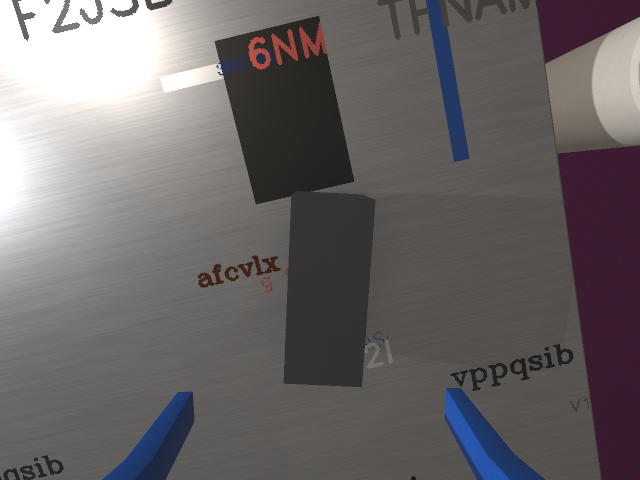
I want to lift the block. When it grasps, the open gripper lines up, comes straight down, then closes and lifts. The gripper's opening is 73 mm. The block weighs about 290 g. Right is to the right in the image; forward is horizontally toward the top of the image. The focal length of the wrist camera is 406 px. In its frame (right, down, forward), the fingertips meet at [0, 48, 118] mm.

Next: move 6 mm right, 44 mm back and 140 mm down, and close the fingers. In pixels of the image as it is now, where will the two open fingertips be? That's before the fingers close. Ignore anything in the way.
[270, 348] and [383, 347]

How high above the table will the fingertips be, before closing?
35 mm

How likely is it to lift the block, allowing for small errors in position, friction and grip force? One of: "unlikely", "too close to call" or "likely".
likely
